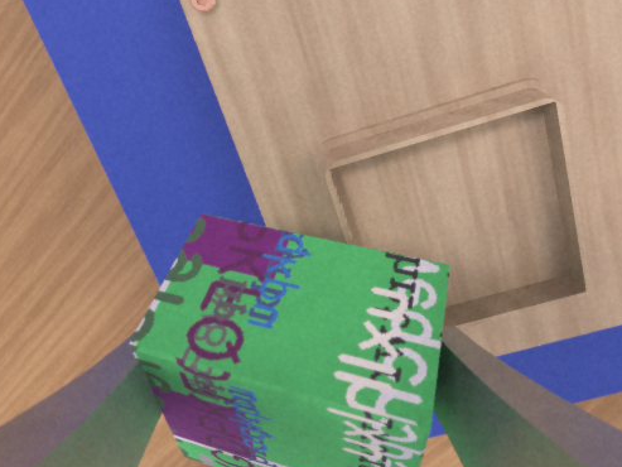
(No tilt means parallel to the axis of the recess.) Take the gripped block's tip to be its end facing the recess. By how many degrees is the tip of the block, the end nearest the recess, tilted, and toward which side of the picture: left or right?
24° to the right

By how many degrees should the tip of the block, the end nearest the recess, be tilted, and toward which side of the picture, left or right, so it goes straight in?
24° to the left

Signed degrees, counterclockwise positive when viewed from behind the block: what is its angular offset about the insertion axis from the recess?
-18

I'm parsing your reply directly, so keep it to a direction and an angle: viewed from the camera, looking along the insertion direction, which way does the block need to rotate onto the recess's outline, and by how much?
counterclockwise 18°

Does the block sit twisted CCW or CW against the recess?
It sits twisted 18° CW.

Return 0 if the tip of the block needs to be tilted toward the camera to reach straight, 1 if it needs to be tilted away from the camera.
1

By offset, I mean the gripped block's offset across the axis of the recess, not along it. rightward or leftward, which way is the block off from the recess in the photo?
leftward

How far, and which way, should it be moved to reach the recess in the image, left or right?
36.6 mm right
